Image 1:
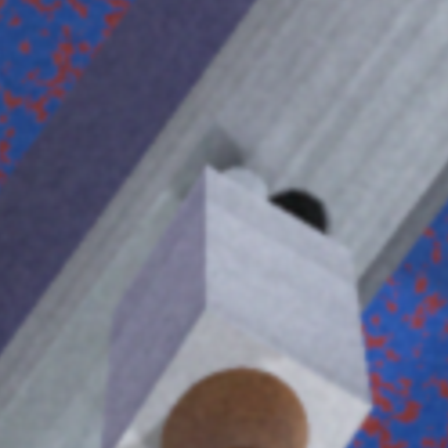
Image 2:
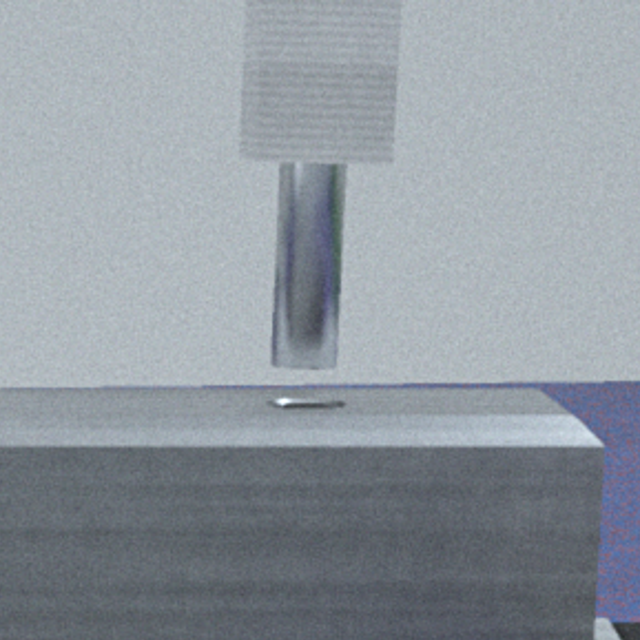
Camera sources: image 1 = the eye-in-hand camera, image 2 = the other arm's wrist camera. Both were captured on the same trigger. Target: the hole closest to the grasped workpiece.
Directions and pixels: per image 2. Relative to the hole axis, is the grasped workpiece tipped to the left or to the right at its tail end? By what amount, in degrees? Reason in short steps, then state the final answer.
Tip at x=303, y=366
20 mm back along its center line: x=319, y=43
If it were straight, that would be at x=311, y=42
The difference has a component of 8.4 px to the right
At about 16.34 px/mm, that's 8.4 / 16.34 = 0.5 mm
Its tail end leans asin(0.5 / 20) = 1° that way, so its tip points to the left
So: Right, 1°

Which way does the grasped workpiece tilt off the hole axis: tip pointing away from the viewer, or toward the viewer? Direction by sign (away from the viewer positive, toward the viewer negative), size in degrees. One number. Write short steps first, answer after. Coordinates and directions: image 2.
If it were straight, the grasped workpiece would be seen about 82° from end-on
It's seen about 83° from end-on
Its tail end leans 83 - 82 = 1° away from the viewer, so its tip points toward the viewer
So: -1

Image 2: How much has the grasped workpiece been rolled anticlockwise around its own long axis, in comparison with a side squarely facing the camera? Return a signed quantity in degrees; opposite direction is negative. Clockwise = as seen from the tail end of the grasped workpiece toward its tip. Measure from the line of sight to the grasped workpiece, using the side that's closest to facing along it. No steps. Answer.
+9

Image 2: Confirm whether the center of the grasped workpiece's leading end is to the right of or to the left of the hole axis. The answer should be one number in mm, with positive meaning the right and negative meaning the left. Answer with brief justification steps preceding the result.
Tip at x=303, y=366, hole at x=306, y=403
Gap along the axis ≈ 1.8 mm
Pushed straight in, it lands at x=302, y=395
Its miss has a component of 3.8 px to the left
Scale that way ≈ 15.95 px/mm
Offset = 3.8 / 15.95 = 0.2 mm
So: -0.2

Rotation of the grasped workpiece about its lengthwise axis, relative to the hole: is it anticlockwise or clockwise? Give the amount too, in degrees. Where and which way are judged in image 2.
Anticlockwise, 3°

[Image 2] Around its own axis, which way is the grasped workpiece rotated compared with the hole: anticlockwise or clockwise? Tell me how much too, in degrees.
Anticlockwise, 3°

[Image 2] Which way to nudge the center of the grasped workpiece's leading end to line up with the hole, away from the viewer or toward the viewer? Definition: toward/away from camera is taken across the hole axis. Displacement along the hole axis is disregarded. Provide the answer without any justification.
Toward

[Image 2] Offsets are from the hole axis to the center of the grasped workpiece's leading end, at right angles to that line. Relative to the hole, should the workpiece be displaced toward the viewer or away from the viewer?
Toward the viewer
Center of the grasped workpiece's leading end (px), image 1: x=230, y=205
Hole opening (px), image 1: x=285, y=234
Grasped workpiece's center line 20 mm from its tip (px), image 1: x=232, y=329
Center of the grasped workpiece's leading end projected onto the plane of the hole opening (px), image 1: x=230, y=194
